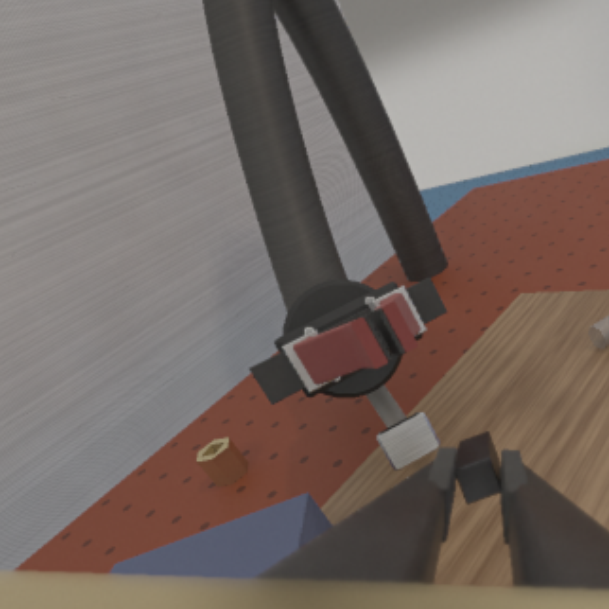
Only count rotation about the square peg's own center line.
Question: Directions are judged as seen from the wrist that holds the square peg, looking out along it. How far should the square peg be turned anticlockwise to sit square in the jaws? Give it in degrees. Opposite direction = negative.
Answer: -23
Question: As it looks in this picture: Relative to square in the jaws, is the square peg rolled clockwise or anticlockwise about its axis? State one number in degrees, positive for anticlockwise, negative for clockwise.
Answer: 23
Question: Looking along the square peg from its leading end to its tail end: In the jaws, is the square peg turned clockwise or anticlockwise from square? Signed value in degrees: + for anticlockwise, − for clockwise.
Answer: -23
